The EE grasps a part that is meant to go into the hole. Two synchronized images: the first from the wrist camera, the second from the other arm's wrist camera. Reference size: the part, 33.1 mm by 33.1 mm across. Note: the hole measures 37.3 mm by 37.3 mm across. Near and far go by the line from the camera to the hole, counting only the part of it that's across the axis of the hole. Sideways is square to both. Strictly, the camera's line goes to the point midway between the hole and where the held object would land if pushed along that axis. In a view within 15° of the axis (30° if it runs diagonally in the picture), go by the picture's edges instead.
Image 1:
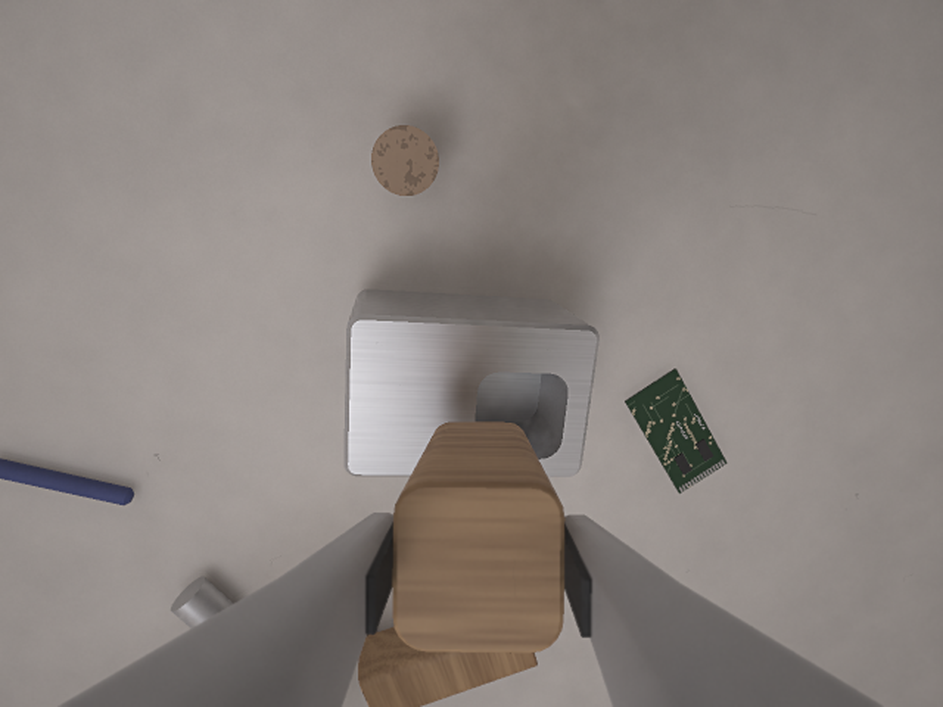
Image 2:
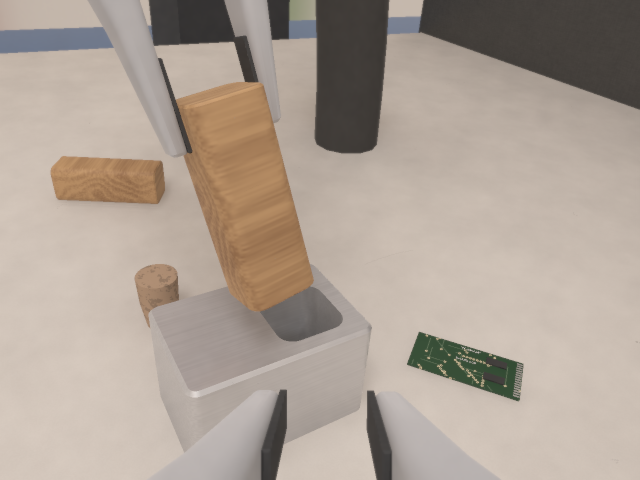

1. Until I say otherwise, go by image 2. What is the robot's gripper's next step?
Swing the part's back end 15.6° right and 8.1° to the near side, pivoting on its tip. Roll it 3.2° clockwise, as seen from its back end. Shift the part 14 mm right and 17 mm to the far side. Then slide it straight in.
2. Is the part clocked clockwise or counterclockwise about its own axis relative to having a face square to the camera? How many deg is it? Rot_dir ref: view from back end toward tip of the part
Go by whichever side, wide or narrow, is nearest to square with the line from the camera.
Counterclockwise, 20.3°
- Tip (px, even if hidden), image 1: (479, 468)
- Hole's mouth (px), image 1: (520, 416)
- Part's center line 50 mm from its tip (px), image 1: (478, 509)
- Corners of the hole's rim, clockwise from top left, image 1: (479, 371), (570, 374), (559, 459), (471, 458)
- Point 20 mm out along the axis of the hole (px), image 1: (532, 437)
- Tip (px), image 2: (271, 287)
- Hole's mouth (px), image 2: (300, 312)
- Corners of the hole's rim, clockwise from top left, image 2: (252, 301), (313, 283), (349, 322), (284, 346)
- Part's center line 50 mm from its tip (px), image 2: (241, 187)
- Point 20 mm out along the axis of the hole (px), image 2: (301, 281)
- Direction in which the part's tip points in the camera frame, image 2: [0.22, 0.88, 0.41]
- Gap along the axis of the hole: 29 mm
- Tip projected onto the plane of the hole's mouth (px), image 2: (271, 334)
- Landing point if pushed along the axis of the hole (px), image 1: (467, 435)
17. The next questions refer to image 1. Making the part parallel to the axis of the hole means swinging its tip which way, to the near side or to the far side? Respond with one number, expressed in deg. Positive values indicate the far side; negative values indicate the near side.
-17.4
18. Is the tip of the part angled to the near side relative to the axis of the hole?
No
